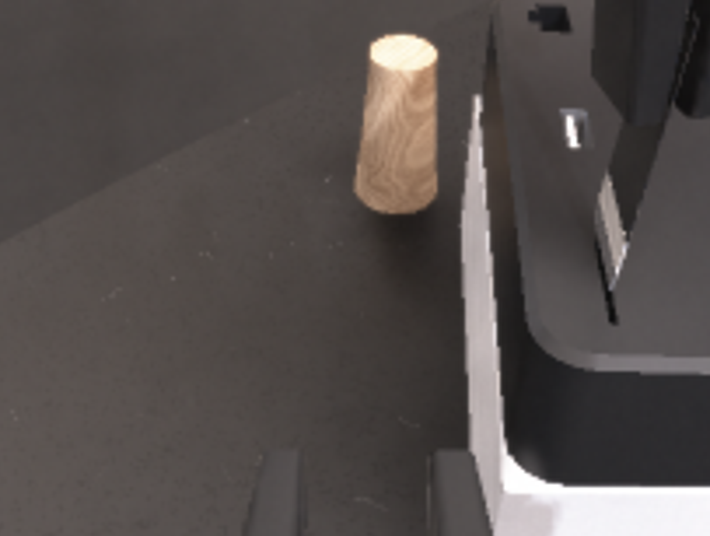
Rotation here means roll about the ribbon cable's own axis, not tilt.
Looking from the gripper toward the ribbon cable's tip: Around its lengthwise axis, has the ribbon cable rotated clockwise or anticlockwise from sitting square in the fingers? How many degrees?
clockwise, 16 degrees
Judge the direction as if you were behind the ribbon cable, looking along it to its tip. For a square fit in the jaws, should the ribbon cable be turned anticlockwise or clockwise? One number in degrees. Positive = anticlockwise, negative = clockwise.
16
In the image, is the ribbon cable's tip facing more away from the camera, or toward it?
away
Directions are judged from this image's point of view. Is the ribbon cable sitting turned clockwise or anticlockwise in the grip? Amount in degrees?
clockwise, 16 degrees
